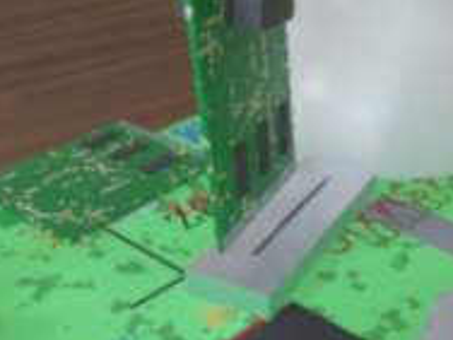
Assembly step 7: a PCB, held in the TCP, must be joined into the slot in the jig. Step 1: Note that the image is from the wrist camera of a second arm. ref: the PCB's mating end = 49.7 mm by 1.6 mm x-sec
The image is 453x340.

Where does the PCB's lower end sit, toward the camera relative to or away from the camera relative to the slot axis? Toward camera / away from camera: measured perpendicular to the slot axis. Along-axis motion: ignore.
Toward

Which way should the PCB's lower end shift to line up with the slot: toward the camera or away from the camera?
Away

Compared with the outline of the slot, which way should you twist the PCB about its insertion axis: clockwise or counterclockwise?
Twist it clockwise.

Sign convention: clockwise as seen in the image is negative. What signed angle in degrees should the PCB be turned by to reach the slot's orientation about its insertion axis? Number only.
-4

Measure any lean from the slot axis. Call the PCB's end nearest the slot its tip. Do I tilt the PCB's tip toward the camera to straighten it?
No.

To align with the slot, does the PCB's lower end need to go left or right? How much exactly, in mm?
Right, 9.7 mm

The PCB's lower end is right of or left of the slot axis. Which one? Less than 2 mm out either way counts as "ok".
Left

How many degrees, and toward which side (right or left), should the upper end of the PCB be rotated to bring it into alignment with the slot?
4° to the right

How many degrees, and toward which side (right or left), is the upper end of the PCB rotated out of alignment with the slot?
4° to the left

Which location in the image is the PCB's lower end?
(260,208)

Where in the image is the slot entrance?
(294,212)

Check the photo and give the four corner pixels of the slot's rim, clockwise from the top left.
(326,176), (331,177), (257,255), (250,253)

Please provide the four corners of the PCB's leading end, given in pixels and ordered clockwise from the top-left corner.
(290,170), (295,171), (224,253), (218,252)

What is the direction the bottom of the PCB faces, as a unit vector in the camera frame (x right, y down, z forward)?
[0.04, 0.85, 0.52]

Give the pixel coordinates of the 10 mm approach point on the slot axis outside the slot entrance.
(294,182)

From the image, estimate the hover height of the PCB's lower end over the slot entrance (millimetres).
7.4 mm

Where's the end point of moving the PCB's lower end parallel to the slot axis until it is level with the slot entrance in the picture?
(260,231)
